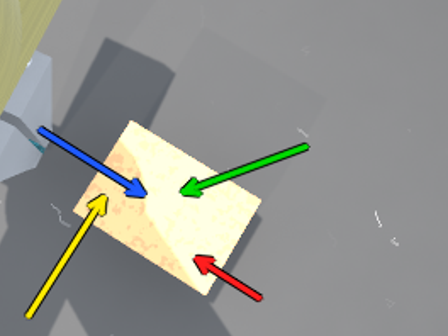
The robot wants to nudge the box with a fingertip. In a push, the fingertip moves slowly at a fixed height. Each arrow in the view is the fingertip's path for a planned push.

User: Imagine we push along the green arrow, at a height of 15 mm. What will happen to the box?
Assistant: It slides along with almost no turn.
